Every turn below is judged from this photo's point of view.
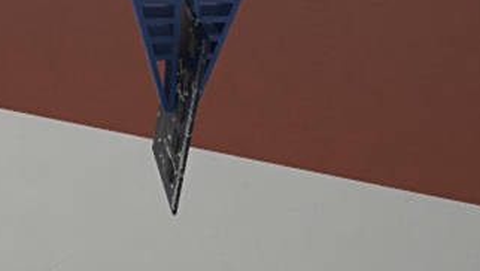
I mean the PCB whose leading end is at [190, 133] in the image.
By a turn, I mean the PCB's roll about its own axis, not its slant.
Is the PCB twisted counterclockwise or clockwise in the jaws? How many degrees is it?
clockwise, 5 degrees
